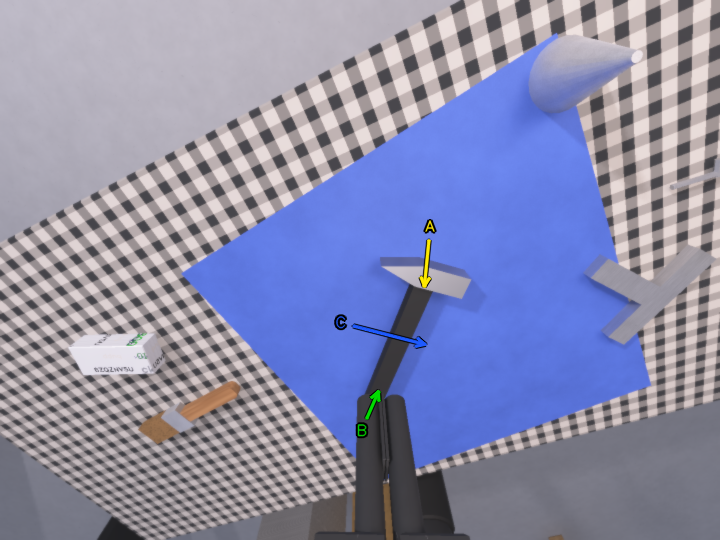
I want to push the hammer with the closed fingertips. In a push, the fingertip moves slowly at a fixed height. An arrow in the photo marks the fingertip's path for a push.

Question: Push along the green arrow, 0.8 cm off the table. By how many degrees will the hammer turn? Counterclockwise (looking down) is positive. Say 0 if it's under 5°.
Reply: 0
